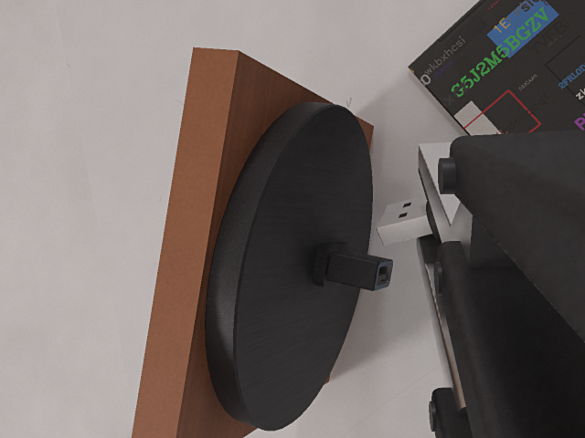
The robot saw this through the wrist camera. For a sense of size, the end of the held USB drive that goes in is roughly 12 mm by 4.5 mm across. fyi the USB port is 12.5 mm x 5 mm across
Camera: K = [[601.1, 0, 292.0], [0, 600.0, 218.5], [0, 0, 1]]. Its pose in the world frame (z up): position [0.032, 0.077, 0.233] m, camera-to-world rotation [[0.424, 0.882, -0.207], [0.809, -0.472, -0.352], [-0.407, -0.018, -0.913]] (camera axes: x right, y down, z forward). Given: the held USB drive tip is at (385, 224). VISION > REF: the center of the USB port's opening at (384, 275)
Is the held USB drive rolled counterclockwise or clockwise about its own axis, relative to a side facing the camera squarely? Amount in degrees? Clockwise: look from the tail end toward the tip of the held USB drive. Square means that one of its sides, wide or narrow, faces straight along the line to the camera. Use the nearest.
22.8° counterclockwise
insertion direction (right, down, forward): [-0.90, -0.18, 0.40]
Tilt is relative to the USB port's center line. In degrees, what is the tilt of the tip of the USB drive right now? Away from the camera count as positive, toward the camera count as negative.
+7.5°
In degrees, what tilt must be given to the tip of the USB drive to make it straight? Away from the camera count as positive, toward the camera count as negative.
-7.5°
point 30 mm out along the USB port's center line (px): (502, 301)
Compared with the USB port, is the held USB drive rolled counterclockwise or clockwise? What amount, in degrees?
28.2° counterclockwise
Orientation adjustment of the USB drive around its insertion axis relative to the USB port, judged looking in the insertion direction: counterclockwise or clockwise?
clockwise
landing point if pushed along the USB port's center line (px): (368, 221)
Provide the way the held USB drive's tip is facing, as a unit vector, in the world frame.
[-0.25, -0.97, -0.09]
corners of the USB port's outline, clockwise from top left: (379, 267), (391, 264), (388, 282), (375, 286)
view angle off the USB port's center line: 75.7°
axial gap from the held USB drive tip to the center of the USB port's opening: 3.9 mm
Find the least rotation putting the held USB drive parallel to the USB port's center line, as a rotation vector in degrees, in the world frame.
[-4, 3, -24]
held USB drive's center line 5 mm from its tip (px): (405, 219)
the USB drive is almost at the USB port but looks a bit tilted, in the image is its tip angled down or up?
its tip is angled down.
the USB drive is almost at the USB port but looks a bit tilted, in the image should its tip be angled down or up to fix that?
its tip should be angled up.
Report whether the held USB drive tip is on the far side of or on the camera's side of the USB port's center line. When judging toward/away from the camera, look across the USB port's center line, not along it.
camera's side
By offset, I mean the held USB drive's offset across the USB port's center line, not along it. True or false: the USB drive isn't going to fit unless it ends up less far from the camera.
False
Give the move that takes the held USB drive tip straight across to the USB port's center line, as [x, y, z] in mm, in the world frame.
[11.0, -8.7, -22.4]
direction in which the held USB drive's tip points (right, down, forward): [-0.85, 0.24, 0.47]
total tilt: 24.4°
